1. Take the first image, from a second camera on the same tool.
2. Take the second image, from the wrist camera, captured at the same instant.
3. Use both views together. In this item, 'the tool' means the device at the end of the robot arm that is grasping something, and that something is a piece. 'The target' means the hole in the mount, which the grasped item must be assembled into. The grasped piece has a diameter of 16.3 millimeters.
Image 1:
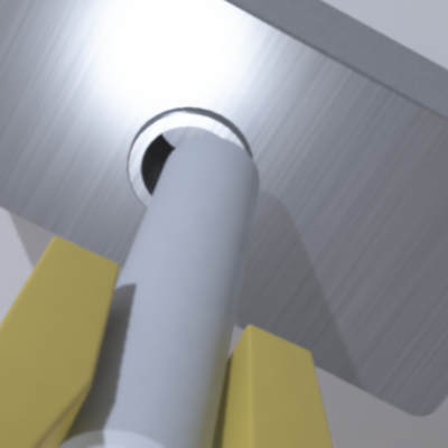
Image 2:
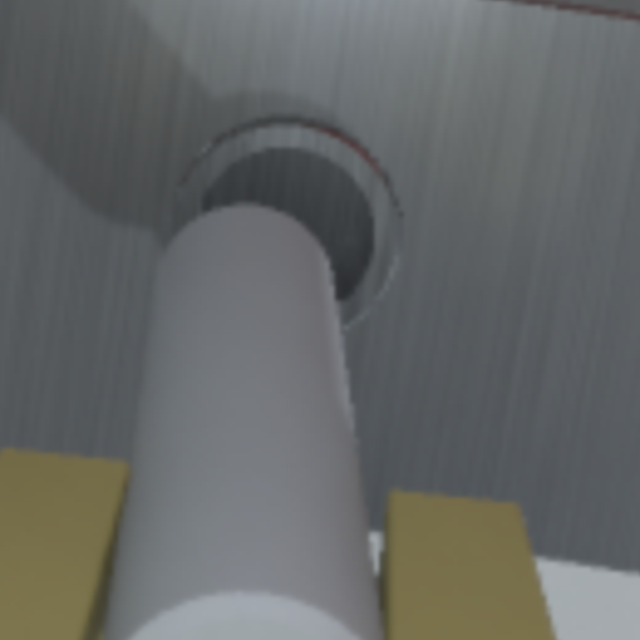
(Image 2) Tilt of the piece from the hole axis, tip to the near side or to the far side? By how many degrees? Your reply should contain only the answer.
near side, 0.6°
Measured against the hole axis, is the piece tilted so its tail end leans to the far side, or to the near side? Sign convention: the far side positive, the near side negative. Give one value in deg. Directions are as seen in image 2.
0.6
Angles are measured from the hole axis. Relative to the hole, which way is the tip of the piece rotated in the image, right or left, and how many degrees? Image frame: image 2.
Left, 3.6 degrees
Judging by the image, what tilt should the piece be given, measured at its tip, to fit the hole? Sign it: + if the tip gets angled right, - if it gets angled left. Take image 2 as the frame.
3.6°
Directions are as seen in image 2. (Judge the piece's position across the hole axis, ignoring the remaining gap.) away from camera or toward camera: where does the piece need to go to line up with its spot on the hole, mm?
toward camera, 3.8 mm
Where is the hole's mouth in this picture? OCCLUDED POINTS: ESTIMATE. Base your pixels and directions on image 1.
[189, 170]
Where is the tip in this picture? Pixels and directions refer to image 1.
[211, 179]
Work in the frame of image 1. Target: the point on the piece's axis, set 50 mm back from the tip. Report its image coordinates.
[165, 337]
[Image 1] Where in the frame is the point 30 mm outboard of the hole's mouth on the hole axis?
[171, 257]
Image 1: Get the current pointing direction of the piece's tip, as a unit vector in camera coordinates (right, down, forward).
[0.13, -0.34, 0.93]
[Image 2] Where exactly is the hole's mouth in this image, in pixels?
[285, 235]
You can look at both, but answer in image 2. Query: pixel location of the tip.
[244, 287]
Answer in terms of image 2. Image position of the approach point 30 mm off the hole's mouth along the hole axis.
[270, 327]
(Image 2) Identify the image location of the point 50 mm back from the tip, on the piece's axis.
[244, 504]
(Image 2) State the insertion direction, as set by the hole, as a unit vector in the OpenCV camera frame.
[0.04, -0.21, 0.98]
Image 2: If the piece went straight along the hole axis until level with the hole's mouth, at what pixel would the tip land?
[249, 267]
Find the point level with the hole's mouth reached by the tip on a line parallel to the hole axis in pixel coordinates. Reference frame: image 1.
[214, 161]
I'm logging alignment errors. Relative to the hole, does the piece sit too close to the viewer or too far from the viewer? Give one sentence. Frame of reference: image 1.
It sits too close to the viewer.
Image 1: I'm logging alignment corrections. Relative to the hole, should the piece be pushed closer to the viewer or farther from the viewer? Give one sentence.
It should be pushed farther from the viewer.
